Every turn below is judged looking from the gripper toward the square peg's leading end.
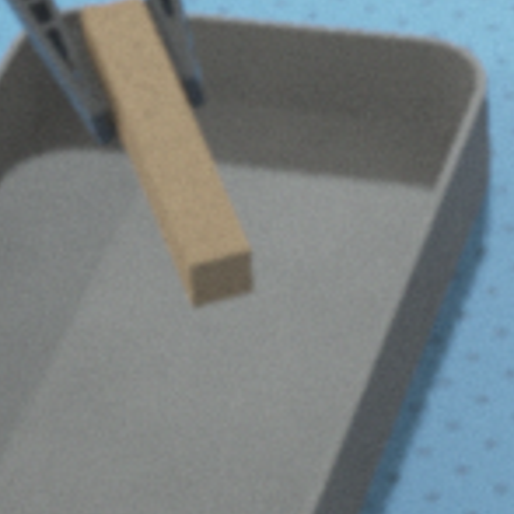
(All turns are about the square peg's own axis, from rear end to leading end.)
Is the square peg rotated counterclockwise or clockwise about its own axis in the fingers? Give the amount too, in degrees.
10 degrees counterclockwise
